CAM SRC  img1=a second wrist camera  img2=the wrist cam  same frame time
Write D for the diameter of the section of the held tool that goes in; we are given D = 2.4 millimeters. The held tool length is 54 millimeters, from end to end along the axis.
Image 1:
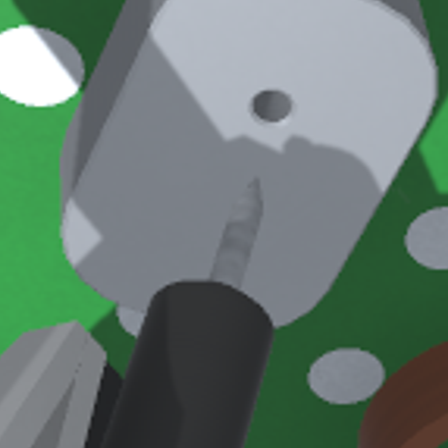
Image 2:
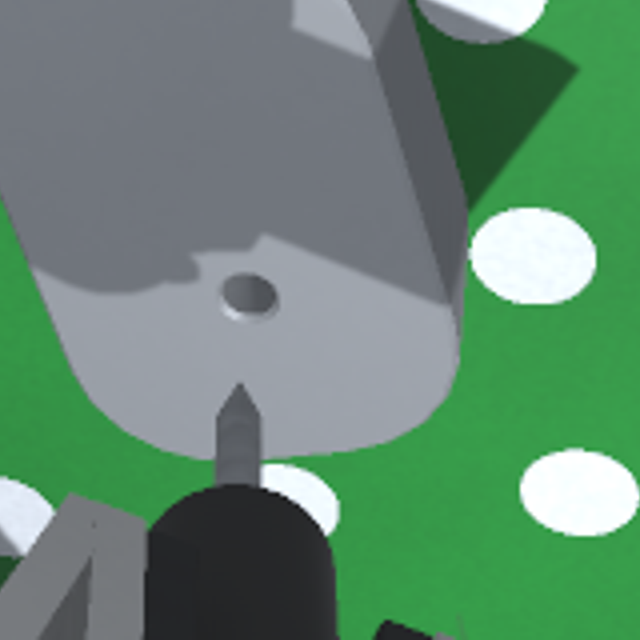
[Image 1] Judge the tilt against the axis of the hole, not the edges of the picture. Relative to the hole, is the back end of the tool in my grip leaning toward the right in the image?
No
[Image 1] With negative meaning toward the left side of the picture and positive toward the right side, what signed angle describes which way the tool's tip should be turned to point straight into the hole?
-16°
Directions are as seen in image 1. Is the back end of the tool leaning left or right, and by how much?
Left, 16°
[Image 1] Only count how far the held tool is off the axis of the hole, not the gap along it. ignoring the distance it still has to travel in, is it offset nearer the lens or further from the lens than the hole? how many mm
further from the lens, 0.8 mm
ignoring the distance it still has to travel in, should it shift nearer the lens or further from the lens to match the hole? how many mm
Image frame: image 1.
nearer the lens, 0.8 mm
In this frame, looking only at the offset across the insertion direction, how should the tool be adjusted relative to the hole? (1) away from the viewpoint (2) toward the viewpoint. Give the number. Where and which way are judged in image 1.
2
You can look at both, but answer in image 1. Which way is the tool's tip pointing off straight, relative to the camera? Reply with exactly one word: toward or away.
toward
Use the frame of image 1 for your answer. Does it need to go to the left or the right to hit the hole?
right
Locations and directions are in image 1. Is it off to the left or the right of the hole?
left
